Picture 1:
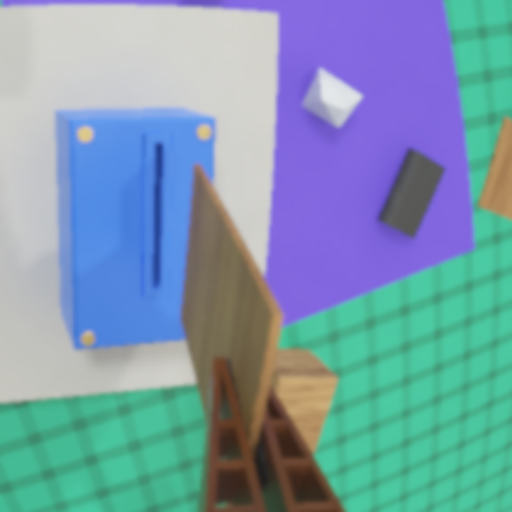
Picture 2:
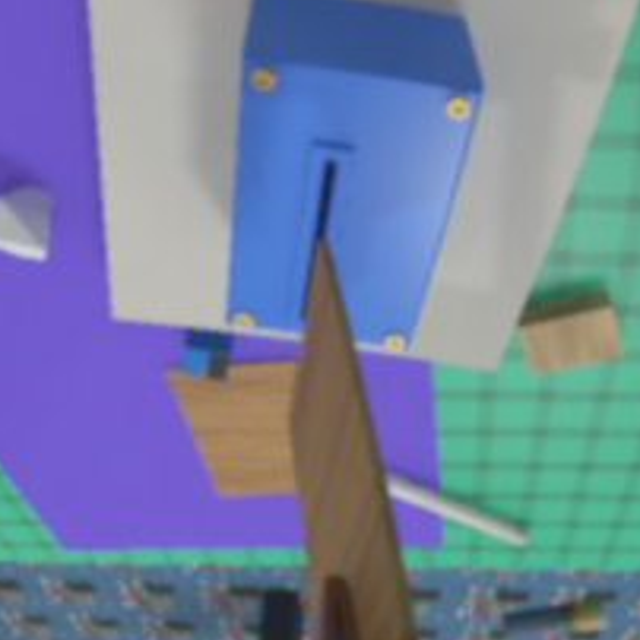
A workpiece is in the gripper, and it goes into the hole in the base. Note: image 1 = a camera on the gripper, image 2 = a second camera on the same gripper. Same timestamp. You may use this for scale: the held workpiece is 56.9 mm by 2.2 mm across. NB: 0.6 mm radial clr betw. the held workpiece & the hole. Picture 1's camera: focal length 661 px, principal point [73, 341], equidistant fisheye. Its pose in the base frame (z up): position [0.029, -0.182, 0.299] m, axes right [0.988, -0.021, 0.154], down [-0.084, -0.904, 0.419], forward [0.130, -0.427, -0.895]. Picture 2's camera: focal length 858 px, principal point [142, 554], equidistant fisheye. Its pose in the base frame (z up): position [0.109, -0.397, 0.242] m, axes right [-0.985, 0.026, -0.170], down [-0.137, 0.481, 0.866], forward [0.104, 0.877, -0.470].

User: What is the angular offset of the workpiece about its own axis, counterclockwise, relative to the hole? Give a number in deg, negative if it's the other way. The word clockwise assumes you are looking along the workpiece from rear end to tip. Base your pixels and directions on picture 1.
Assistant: -1
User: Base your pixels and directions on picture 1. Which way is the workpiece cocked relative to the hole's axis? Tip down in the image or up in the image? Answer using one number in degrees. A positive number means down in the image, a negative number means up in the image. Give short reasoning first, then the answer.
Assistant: Tip at [189, 244]
50 mm back along its center line: [216, 318]
If it were straight, that would be at [247, 297]
The difference has a component of 21.1 px down in the image
At about 3.46 px/mm, that's 21.1 / 3.46 = 6.1 mm
Its rear end leans asin(6.1 / 50) = 7° that way, so its tip points up in the image
Final answer: -7
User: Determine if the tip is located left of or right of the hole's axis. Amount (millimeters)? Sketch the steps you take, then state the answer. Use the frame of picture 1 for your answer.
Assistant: Tip at [189, 244], hole at [157, 217]
Gap along the axis ≈ 34.2 mm
Pushed straight in, it lands at [161, 218]
Its miss has a component of 3.9 px right
Scale that way ≈ 2.51 px/mm
Offset = 3.9 / 2.51 = 1.6 mm
Final answer: 1.6 mm right
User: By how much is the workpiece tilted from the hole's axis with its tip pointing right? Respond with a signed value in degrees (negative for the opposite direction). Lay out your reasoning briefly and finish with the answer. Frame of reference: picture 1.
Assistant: Tip at [189, 244]
50 mm back along its center line: [216, 318]
If it were straight, that would be at [247, 297]
The difference has a component of 27.4 px left
At about 3.42 px/mm, that's 27.4 / 3.42 = 8.0 mm
Its rear end leans asin(8.0 / 50) = 9° that way, so its tip points right
Final answer: +9
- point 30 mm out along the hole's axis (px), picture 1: [181, 239]
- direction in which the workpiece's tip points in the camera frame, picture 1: [0.01, -0.53, 0.85]
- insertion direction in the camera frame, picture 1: [-0.15, -0.42, 0.89]
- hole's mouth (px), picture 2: [317, 247]
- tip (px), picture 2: [306, 336]
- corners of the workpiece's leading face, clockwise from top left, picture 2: [317, 239], [327, 239], [295, 418], [287, 418]
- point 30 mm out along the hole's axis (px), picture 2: [313, 326]
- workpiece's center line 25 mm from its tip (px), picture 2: [319, 409]
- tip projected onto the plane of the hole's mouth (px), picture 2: [312, 245]
